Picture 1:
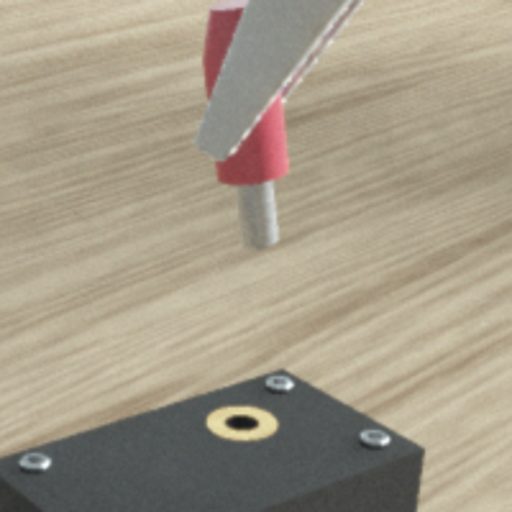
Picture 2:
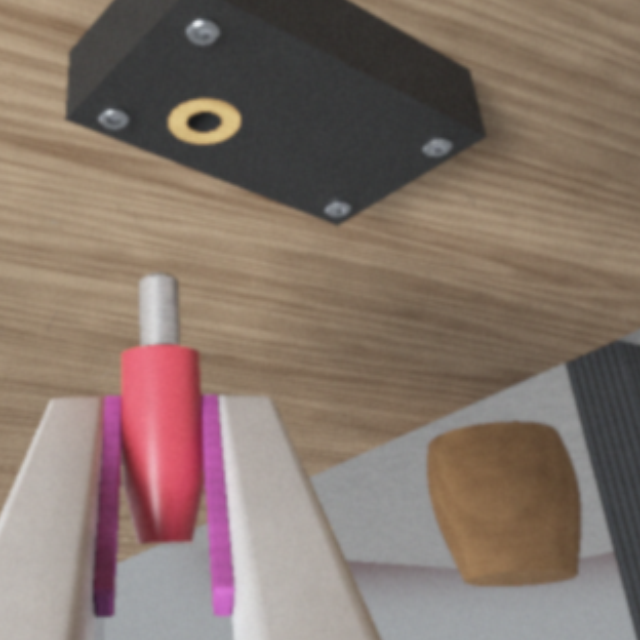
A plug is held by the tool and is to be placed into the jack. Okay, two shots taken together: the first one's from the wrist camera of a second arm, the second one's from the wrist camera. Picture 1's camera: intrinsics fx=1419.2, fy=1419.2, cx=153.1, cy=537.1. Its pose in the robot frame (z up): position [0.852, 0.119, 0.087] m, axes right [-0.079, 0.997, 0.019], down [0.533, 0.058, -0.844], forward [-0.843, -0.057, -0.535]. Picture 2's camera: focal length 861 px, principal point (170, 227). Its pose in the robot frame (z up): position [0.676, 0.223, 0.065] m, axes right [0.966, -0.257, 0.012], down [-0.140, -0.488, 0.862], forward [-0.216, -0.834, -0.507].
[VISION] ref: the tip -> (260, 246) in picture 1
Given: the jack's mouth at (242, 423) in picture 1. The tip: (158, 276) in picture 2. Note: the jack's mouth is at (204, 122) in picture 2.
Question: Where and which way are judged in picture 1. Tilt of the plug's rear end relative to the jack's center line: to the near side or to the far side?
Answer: Far side
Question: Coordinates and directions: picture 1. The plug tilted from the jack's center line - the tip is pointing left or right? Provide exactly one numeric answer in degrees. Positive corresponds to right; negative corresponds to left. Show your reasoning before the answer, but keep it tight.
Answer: Tip at (260, 246)
30 mm back along its center line: (237, 40)
If it were straight, that would be at (273, 39)
The difference has a component of 36.1 px left
At about 7.19 px/mm, that's 36.1 / 7.19 = 5.0 mm
Its rear end leans asin(5.0 / 30) = 10° that way, so its tip points right
So: 10
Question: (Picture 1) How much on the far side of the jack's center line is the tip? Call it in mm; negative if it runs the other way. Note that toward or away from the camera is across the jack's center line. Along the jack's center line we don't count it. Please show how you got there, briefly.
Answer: Picture 1: tip at (260, 246), jack at (242, 423)
Picture 2: tip at (158, 276), jack at (204, 122)
Let g be the gap along the axis, d the offset away from picture 1's camera, and s the offset to the right in picture 1
s ≈ 1.2 mm
In picture 1 it looks 26.6 mm out along the axis: 0.89 g + 0.46 d = 26.6
In picture 2 it looks -7.2 mm across the axis (right is positive): -0.98 d - 0.2 s = -7.2
Solving: g = 26.2 mm, d = 7.1 mm
So: 7.1
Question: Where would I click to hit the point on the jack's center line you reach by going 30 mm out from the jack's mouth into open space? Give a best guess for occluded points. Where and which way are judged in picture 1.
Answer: (252, 239)
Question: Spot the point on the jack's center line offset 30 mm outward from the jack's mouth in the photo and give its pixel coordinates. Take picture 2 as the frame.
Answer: (211, 297)
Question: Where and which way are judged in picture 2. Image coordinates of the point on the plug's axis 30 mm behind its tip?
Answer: (164, 502)
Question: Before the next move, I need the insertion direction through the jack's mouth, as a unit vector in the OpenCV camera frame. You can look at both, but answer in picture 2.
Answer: [-0.01, -0.86, 0.51]
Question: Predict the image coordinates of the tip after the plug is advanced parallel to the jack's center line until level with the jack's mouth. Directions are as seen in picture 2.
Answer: (158, 124)
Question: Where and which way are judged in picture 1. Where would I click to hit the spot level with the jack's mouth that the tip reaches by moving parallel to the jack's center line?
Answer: (251, 403)
